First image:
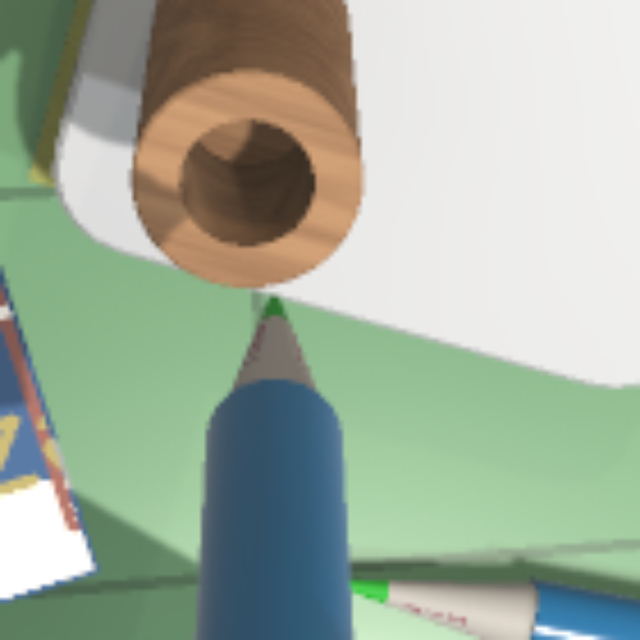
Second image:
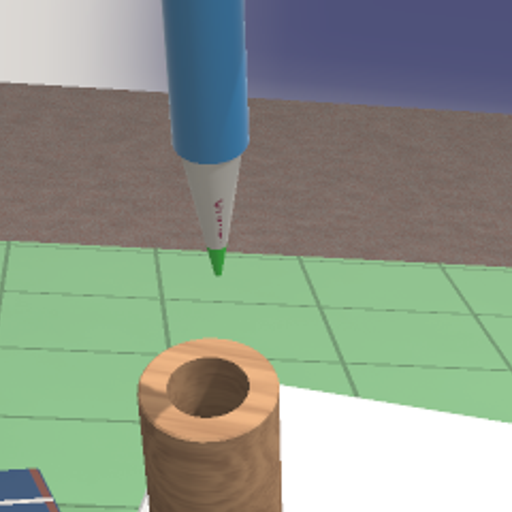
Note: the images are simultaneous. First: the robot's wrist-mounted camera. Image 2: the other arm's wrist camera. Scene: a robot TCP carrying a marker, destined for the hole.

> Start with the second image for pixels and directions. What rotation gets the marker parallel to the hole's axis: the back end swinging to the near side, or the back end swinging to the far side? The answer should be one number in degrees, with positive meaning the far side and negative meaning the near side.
0
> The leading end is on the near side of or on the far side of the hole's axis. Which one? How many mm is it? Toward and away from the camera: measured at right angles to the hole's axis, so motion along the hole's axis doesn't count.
near side, 0.9 mm
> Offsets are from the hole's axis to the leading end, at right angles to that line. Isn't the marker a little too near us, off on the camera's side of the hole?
Yes
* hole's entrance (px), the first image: (247, 184)
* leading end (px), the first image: (274, 301)
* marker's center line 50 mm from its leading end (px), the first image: (274, 586)
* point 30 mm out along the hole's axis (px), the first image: (243, 308)
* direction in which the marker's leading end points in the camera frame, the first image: [0.00, -0.51, 0.86]
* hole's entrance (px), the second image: (208, 387)
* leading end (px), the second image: (218, 274)
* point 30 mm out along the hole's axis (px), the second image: (199, 256)
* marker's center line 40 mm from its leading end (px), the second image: (206, 69)
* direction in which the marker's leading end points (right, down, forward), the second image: [0.03, 0.76, 0.65]
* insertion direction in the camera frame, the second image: [0.03, 0.76, 0.65]
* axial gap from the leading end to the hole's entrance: 26.6 mm
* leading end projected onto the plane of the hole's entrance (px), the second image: (224, 389)
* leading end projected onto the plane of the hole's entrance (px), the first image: (274, 191)
